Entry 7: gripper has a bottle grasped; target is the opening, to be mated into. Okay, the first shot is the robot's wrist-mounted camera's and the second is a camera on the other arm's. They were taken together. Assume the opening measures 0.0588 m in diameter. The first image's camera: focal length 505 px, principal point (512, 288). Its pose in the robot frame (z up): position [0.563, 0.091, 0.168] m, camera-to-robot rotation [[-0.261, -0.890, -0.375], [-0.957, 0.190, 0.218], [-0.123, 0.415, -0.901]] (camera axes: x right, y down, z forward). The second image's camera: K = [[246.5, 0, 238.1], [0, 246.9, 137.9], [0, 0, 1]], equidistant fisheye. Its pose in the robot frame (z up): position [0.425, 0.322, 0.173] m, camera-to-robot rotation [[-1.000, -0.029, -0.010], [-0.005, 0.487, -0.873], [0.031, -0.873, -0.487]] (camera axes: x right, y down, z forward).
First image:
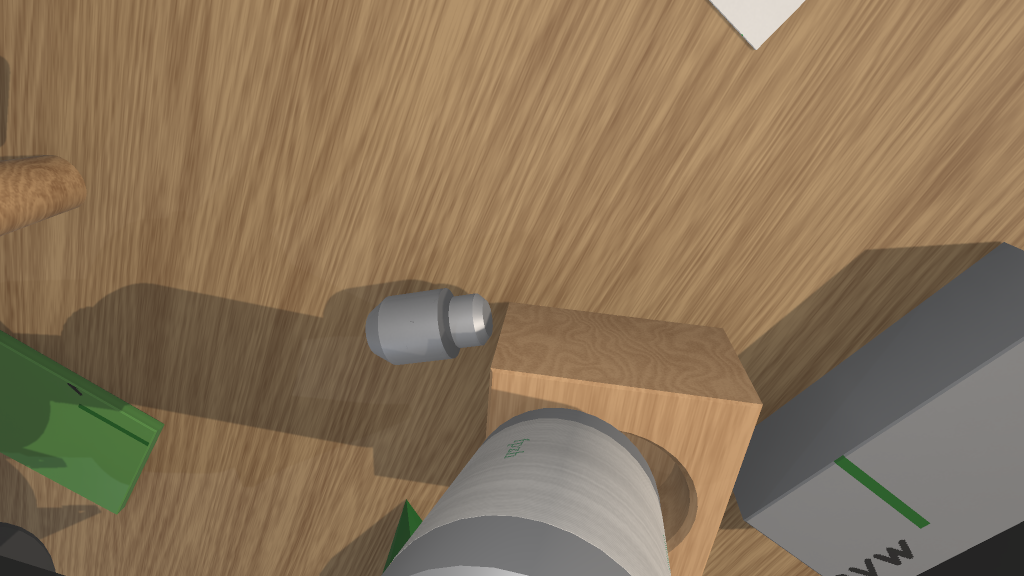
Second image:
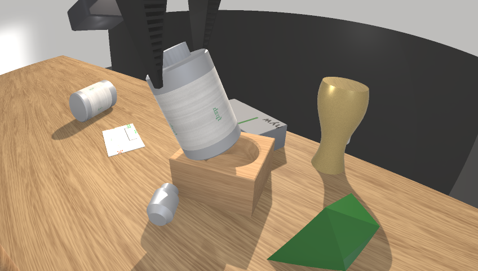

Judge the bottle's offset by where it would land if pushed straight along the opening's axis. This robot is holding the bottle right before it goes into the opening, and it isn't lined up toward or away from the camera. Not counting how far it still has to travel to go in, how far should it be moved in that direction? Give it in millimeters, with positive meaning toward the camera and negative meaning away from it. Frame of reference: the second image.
-7 mm
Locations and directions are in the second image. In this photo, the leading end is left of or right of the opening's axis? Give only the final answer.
left
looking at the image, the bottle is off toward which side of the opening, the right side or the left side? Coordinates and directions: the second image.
the left side
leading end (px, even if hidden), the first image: (560, 499)
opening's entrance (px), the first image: (597, 504)
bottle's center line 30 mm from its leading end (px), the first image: (545, 557)
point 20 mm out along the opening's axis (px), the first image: (599, 559)
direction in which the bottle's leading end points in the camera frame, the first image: [0.22, -0.05, 0.97]
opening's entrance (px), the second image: (229, 148)
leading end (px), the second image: (213, 142)
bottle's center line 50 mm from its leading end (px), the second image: (190, 95)
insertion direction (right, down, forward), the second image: [-0.03, 0.87, 0.49]
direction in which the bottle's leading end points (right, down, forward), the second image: [0.34, 0.82, 0.46]
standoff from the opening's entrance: 11 mm
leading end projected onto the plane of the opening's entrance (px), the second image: (213, 152)
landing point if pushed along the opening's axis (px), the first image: (562, 471)
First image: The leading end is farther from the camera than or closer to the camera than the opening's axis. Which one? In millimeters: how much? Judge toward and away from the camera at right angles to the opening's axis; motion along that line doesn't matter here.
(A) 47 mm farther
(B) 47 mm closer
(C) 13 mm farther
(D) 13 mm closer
D
